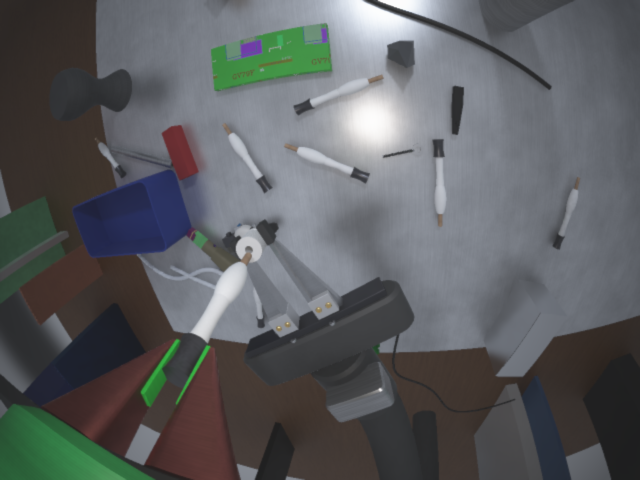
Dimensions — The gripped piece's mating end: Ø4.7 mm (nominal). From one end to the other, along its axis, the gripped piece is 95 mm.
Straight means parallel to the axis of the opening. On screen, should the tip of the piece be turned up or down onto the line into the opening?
down

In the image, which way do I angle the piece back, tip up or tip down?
Tip down

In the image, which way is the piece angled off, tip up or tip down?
Tip up

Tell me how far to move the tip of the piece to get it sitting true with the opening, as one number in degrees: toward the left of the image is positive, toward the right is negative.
3°

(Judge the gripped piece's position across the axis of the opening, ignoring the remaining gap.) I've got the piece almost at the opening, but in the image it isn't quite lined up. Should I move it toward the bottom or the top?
top

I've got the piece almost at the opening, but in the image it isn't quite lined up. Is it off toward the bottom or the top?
bottom

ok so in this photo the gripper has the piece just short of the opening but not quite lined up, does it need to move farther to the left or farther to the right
farther to the left

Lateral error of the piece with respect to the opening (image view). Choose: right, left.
Right

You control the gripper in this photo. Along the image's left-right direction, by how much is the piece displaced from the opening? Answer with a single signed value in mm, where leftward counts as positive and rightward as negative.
-1.2 mm
